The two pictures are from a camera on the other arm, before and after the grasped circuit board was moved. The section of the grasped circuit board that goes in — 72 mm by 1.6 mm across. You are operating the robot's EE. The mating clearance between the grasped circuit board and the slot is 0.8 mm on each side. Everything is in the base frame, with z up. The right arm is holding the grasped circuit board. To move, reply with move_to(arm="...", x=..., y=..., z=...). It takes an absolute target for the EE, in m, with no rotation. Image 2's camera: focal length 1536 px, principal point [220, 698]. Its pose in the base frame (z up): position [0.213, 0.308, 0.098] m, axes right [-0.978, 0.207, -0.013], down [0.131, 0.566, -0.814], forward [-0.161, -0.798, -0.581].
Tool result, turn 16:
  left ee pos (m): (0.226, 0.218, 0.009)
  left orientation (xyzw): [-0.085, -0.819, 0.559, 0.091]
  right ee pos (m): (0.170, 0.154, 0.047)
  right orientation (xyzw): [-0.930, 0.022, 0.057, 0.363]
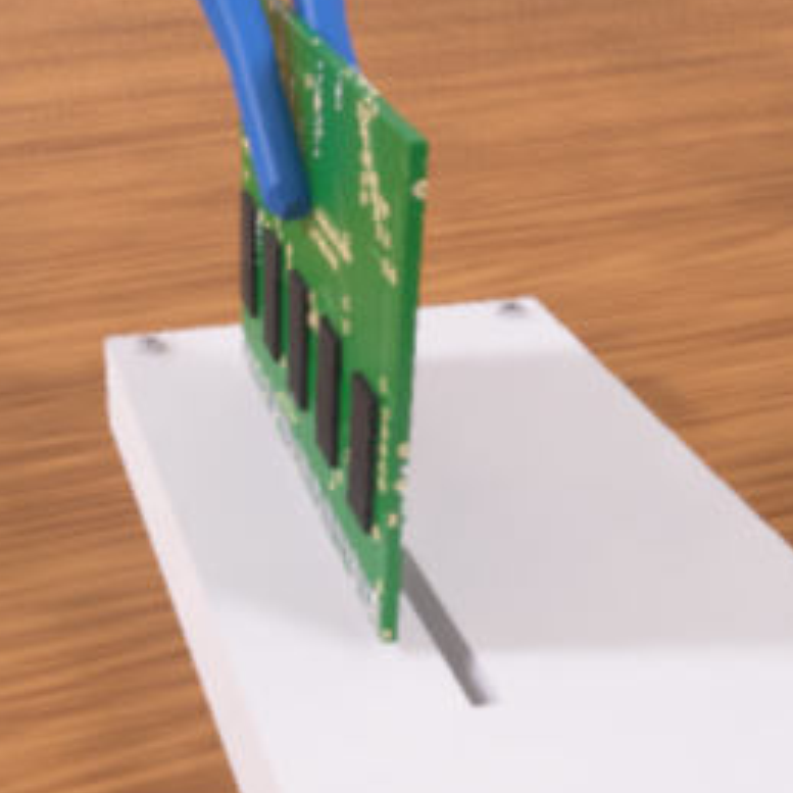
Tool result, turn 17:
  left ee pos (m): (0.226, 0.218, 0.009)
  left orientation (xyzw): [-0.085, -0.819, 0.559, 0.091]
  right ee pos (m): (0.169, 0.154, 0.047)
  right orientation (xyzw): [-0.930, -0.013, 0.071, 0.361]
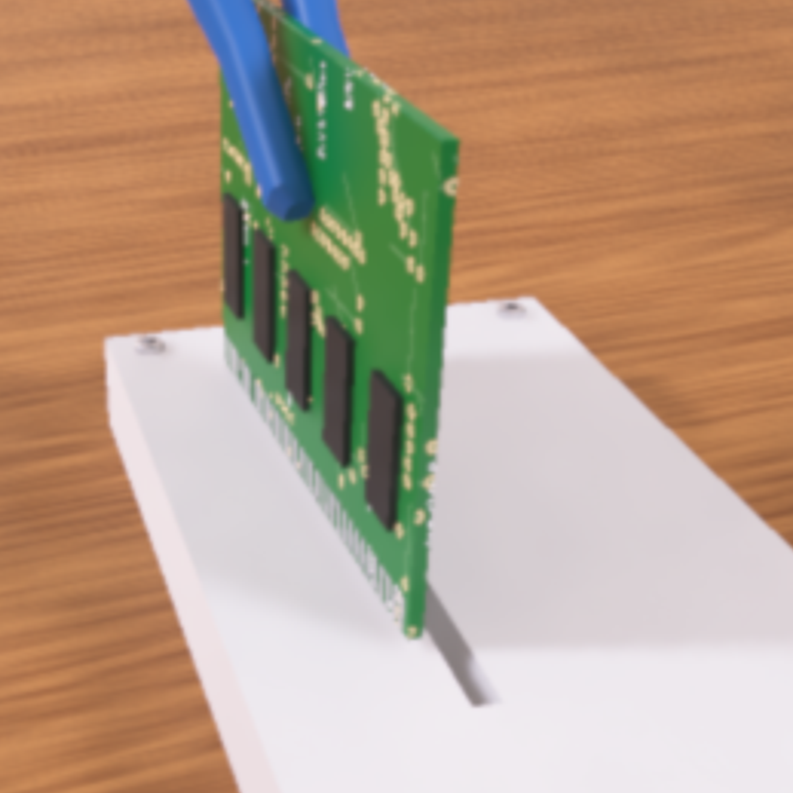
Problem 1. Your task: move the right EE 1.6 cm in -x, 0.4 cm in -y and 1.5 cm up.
move_to(arm="right", x=0.153, y=0.150, z=0.062)
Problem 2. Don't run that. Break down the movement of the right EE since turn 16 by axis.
(-0.001, 0.000, 0.000)
